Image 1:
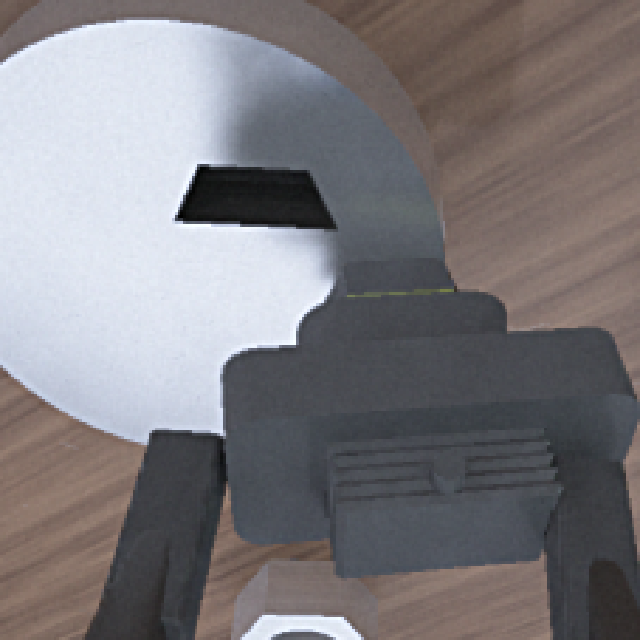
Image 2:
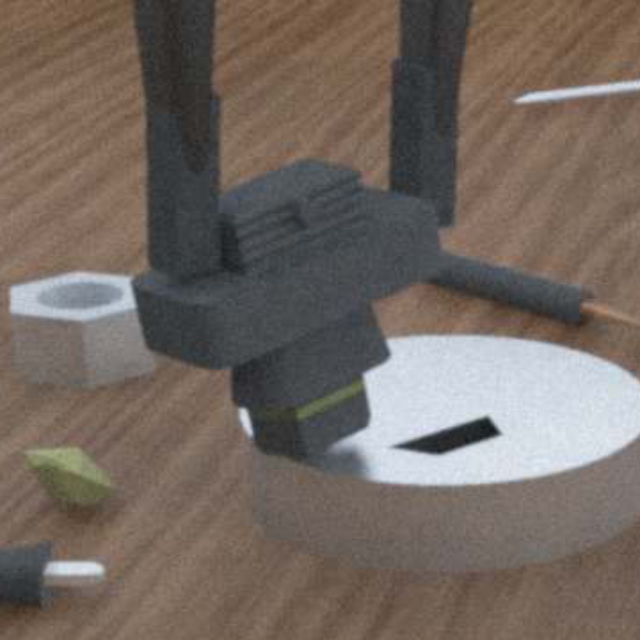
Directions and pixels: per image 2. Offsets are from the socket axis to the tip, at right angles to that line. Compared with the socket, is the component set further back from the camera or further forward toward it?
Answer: Further forward

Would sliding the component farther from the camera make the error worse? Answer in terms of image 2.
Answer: No

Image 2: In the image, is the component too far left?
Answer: Yes

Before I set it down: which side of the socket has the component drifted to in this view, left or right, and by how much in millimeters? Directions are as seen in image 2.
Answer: Left, 25.1 millimeters

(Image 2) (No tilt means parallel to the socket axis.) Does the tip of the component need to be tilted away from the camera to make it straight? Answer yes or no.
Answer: no

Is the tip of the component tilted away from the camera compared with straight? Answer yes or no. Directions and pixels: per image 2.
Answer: yes

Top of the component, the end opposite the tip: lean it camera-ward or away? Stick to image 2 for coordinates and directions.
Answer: Away

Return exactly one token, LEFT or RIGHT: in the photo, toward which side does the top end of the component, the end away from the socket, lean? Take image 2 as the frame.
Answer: LEFT

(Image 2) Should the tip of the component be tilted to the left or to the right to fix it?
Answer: The tip should be tilted to the left.
